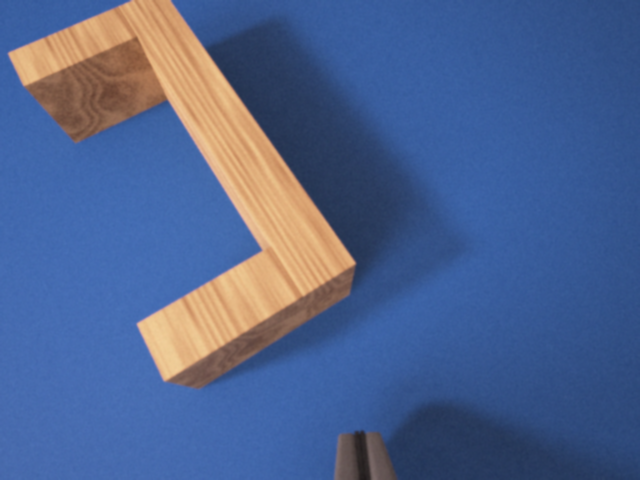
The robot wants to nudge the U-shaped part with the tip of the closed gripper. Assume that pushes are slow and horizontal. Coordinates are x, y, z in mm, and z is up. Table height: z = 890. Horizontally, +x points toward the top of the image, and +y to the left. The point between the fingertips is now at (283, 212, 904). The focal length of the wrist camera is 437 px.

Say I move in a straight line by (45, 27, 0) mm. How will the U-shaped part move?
It slides along with almost no turn.

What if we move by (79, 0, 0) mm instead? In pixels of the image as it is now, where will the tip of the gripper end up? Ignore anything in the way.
(351, 209)

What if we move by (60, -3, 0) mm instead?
(362, 256)

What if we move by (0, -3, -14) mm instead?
(363, 446)
